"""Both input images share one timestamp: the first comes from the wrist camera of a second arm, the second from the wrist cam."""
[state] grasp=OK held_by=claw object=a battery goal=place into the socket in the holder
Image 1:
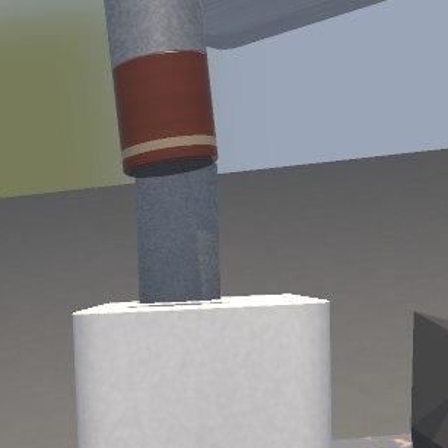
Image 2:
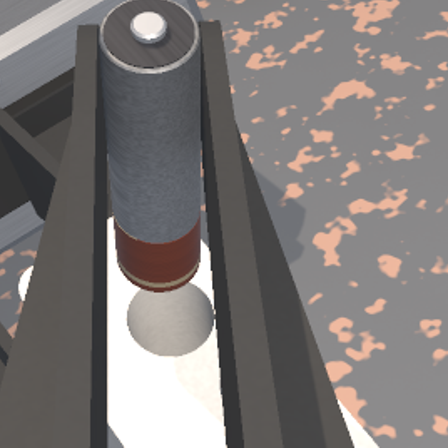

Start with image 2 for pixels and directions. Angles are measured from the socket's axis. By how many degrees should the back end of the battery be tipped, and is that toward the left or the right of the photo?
5°, toward the left.
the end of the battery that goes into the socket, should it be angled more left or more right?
right
